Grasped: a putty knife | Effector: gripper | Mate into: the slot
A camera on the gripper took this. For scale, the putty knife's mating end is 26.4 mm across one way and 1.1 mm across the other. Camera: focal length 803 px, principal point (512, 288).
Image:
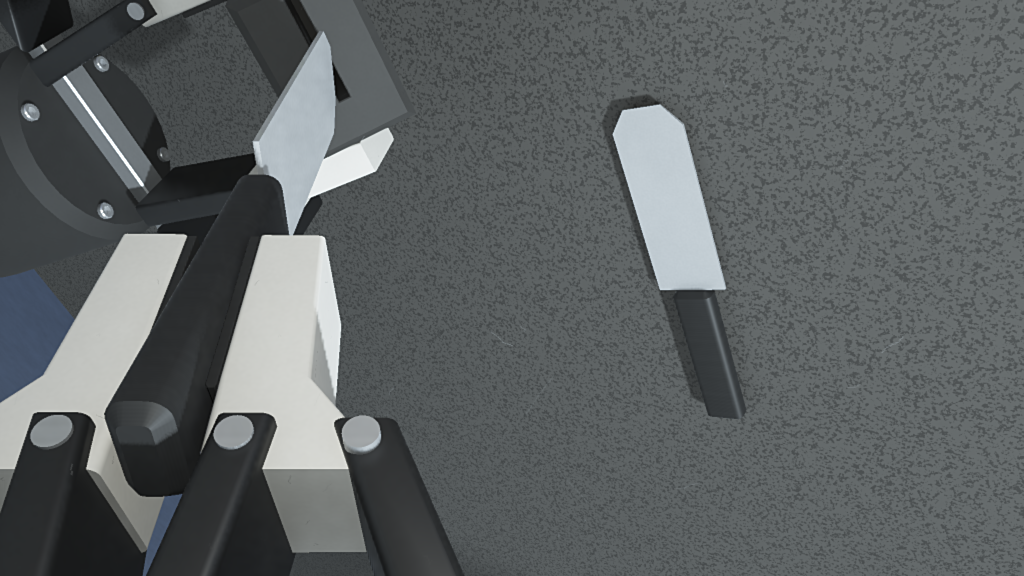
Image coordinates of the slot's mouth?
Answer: (318, 50)

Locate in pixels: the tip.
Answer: (332, 73)

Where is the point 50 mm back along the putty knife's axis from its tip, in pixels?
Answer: (293, 152)

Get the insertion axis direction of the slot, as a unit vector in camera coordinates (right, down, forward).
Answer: [-0.27, -0.44, 0.86]

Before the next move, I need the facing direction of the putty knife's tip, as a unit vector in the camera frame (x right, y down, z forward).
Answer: [-0.02, -0.56, 0.83]

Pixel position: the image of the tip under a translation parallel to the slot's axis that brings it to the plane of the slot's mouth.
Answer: (331, 70)

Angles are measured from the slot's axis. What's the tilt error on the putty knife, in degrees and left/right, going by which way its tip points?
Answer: 14° right

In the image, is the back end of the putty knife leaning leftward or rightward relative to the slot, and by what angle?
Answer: Leftward, 14°

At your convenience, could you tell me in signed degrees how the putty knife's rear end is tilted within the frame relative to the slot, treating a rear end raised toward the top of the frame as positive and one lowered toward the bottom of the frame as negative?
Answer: -7°

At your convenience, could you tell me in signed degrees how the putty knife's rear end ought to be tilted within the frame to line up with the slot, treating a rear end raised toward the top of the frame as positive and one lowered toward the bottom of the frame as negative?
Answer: +7°

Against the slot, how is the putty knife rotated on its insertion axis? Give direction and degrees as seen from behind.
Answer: Clockwise 23°

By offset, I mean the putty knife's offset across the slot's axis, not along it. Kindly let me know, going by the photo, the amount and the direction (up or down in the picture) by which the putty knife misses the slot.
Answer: Down, 5 mm

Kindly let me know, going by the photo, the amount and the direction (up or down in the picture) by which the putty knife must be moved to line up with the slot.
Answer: Up, 5 mm

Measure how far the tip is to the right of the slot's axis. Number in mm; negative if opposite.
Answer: 3

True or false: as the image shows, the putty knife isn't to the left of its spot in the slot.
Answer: True
